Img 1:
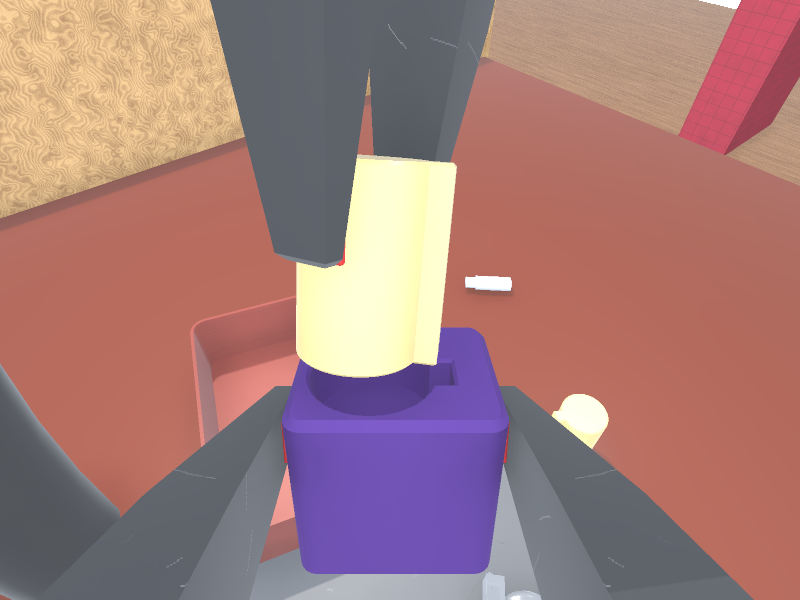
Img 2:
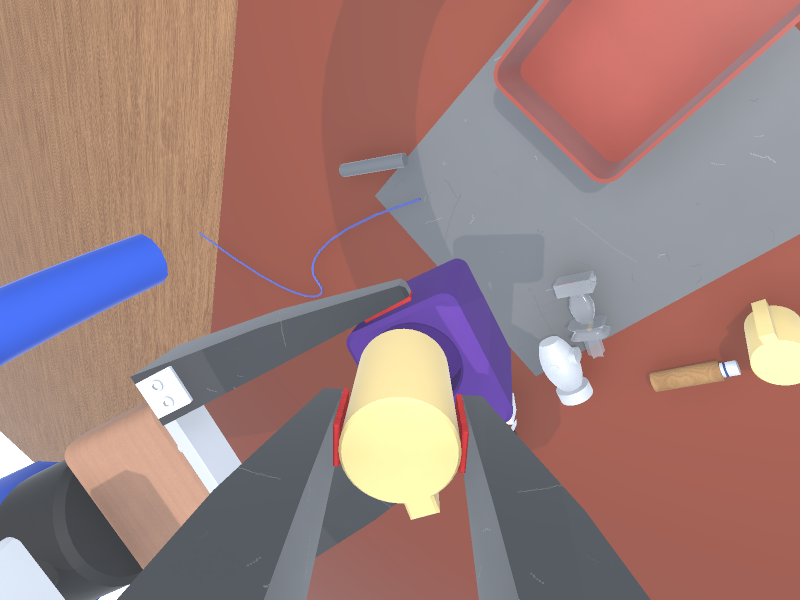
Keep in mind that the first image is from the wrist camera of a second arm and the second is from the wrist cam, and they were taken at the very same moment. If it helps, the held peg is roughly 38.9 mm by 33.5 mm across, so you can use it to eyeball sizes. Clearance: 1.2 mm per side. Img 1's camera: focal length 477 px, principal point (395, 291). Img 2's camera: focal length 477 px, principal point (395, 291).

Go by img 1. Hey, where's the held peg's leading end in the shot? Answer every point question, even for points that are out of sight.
(357, 350)
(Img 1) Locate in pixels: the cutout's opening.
(372, 371)
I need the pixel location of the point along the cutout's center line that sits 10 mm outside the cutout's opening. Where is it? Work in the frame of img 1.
(371, 341)
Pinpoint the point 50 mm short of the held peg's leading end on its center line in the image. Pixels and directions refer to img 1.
(366, 164)
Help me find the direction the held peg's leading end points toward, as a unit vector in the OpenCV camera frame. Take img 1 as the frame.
[-0.07, 0.95, 0.30]
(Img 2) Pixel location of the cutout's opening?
(414, 367)
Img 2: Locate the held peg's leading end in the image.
(403, 369)
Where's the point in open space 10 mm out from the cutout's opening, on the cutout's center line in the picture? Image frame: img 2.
(410, 379)
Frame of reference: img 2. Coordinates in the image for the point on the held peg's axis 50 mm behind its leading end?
(399, 449)
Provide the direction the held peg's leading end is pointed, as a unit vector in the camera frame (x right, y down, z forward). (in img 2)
[0.04, -0.28, 0.96]
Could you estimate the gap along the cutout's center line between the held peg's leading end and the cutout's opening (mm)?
8.1 mm
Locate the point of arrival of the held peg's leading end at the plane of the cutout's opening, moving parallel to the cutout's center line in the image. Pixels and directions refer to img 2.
(407, 360)
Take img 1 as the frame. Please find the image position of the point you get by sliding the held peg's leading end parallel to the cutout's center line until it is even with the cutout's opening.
(358, 374)
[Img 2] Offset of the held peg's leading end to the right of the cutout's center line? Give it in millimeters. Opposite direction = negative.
-3.7
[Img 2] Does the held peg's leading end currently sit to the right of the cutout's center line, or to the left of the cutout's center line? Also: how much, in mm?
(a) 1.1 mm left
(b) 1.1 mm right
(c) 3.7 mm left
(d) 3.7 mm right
c
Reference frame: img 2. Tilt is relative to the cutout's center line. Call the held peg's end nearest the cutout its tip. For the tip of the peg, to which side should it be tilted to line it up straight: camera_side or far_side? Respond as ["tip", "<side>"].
["tip", "camera_side"]
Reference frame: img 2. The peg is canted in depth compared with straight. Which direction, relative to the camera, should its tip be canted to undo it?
Toward the camera
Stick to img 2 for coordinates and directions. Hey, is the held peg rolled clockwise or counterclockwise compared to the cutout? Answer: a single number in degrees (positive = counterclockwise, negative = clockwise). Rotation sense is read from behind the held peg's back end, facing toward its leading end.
-9.0
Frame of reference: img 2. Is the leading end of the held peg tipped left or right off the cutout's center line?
left
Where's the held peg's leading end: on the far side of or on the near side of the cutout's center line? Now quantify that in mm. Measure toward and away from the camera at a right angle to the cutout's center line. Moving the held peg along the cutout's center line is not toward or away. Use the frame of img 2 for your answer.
near side, 1.6 mm
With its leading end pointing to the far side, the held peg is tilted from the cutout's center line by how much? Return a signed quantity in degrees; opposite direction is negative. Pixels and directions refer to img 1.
-9.3
